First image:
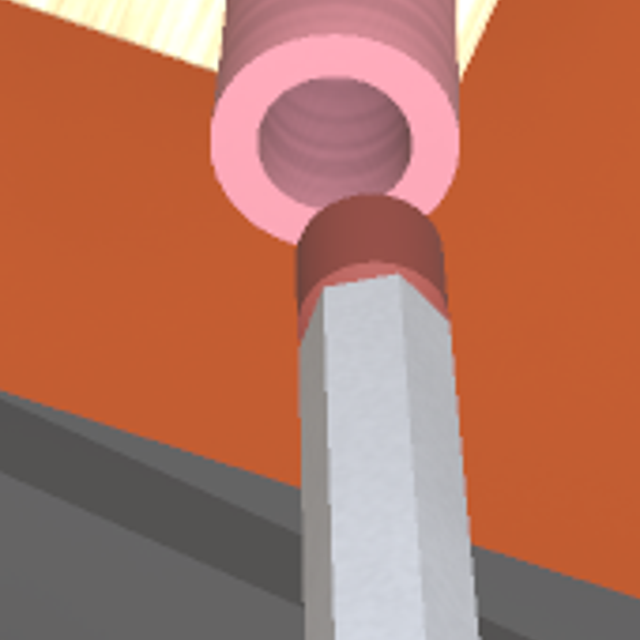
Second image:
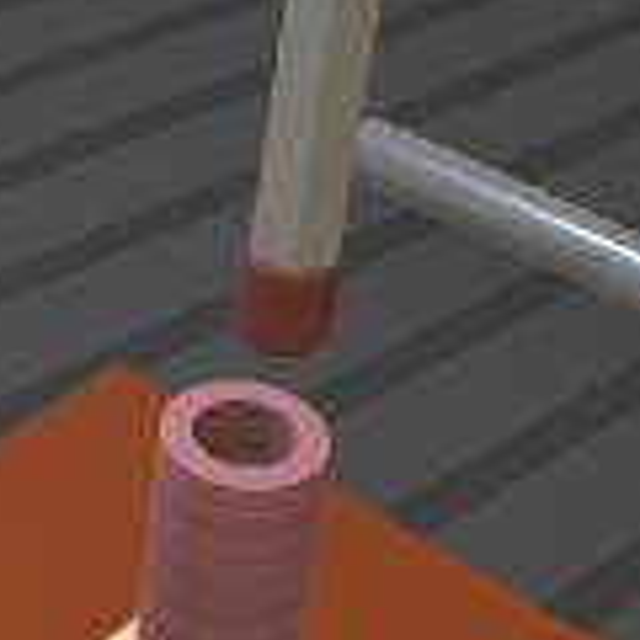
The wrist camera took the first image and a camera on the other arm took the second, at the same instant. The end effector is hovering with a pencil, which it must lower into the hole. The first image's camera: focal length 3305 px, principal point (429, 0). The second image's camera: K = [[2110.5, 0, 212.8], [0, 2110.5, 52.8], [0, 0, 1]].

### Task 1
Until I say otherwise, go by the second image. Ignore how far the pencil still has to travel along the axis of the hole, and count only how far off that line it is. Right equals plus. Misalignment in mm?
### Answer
2.2 mm
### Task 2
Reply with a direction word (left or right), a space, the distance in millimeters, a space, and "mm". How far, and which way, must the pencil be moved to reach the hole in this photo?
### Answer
left 2.2 mm
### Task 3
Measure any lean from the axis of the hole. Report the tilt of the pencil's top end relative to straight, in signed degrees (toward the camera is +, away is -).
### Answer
-3°
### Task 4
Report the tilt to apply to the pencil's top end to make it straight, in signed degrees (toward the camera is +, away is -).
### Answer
+3°
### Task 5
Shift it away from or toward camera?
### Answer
Toward
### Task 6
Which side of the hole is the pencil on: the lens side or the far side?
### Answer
the far side
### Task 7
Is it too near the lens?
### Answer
No
